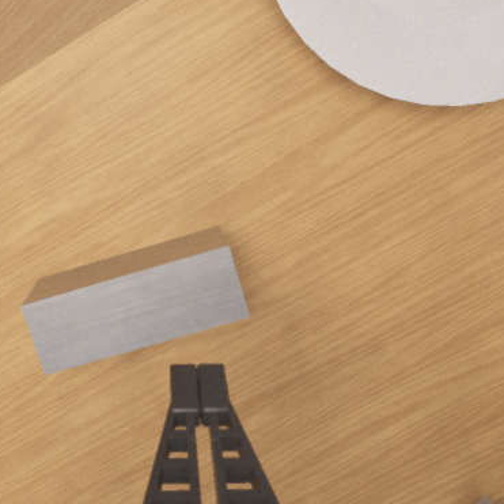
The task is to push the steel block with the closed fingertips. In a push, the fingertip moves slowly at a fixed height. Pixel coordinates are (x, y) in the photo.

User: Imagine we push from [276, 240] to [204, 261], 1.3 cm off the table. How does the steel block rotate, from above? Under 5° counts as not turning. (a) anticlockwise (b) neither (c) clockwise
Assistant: b
